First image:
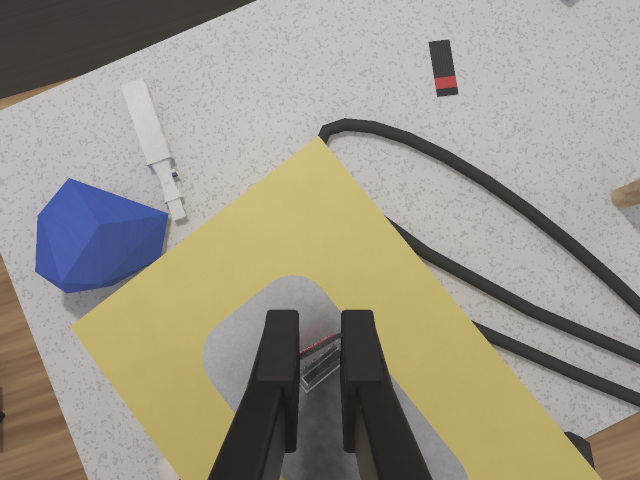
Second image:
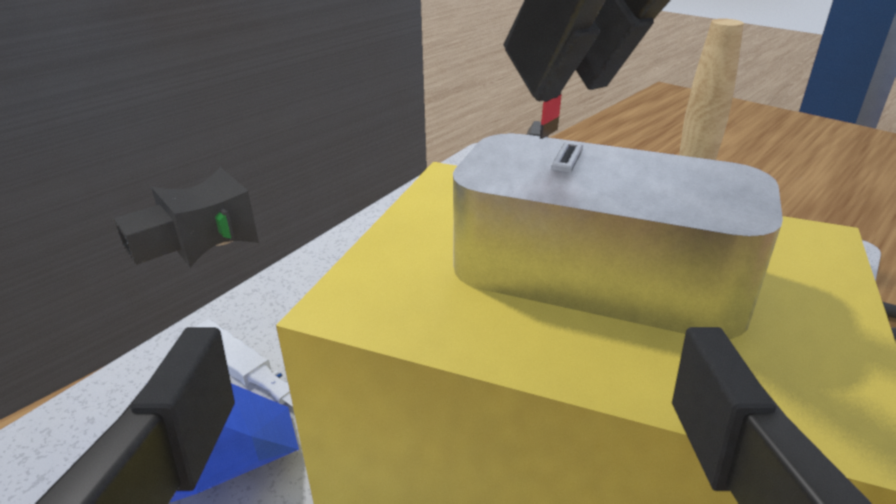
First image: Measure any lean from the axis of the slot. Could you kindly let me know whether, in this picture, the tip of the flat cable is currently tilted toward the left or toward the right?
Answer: The tip is tilted toward the left.
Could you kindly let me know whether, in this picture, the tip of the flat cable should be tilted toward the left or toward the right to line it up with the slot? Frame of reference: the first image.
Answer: The tip should be tilted toward the right.
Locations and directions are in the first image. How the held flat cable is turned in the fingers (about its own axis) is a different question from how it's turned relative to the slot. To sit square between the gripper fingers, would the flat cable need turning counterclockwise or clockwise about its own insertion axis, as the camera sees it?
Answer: Clockwise
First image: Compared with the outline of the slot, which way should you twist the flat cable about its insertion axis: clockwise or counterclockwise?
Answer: Twist it counterclockwise.
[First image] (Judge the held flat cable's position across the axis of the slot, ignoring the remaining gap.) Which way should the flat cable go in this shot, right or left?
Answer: It should go right.
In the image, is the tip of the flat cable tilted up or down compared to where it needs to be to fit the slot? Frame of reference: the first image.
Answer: down
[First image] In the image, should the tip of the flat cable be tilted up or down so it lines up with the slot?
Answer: up
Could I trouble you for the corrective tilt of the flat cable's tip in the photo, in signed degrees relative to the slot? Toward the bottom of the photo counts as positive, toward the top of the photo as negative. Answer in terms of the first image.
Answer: -4°
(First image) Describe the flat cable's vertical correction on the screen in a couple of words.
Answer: Move it down
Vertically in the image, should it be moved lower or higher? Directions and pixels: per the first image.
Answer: Lower
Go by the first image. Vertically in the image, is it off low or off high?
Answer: High
